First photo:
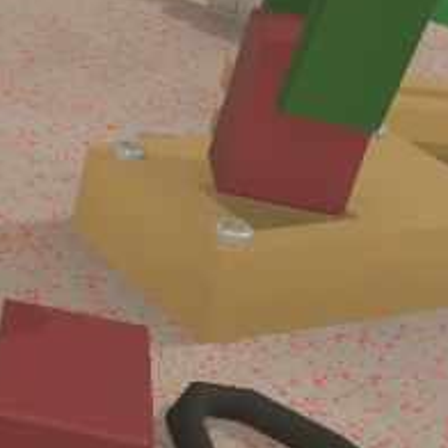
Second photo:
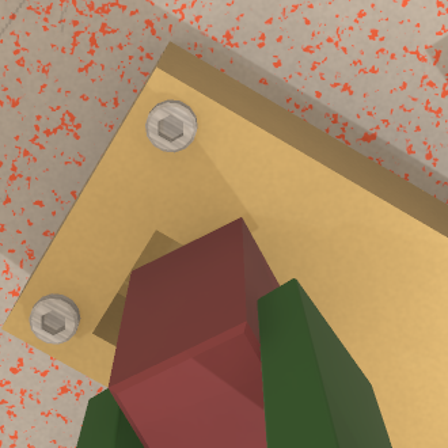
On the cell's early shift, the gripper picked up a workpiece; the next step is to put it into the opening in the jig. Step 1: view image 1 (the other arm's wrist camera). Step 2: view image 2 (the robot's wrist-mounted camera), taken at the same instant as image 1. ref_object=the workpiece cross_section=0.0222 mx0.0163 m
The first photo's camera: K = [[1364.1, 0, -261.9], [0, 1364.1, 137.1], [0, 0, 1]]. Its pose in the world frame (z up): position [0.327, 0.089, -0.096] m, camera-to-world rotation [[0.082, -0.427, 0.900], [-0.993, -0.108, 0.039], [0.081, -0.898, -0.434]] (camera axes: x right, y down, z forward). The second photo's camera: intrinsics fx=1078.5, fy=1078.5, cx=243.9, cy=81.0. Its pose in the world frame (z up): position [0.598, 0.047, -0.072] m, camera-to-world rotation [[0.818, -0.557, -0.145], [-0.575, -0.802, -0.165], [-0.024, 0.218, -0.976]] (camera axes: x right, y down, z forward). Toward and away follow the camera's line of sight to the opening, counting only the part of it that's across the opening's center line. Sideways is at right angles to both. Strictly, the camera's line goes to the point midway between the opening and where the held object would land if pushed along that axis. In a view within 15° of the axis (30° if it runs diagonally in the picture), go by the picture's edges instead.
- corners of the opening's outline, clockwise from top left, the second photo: [156, 229], [306, 315], [240, 415], [92, 333]
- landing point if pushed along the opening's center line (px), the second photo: [226, 308]
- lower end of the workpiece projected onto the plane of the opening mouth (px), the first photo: [270, 190]
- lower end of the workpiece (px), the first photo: [271, 186]
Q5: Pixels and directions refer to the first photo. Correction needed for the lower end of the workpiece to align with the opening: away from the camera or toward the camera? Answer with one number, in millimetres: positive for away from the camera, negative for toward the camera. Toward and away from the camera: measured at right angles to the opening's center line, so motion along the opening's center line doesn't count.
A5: -4.1
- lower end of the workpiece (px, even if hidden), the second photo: [225, 311]
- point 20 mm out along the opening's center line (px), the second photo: [187, 399]
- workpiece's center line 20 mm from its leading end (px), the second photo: [226, 389]
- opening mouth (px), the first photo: [276, 201]
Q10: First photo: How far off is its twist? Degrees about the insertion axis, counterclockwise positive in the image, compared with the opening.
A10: -32
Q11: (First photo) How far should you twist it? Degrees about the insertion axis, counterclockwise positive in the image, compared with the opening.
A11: +32
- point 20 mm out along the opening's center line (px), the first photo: [304, 101]
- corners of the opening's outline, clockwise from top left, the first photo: [194, 184], [295, 174], [360, 218], [254, 230]
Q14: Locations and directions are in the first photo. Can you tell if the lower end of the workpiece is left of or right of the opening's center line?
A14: left
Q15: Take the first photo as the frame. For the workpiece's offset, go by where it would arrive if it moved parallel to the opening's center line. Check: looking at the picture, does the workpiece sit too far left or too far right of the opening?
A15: Too far left
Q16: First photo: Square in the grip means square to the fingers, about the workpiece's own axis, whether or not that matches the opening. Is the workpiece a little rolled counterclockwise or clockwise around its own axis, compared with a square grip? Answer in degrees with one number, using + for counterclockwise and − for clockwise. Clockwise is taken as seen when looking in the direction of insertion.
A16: -6
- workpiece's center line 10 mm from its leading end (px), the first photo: [287, 138]
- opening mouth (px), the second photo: [198, 324]
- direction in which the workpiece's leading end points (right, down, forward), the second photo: [-0.02, -0.24, 0.97]
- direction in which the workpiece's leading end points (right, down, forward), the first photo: [-0.13, 0.90, 0.42]
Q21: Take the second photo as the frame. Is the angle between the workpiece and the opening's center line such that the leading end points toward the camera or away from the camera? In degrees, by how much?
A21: 1° toward
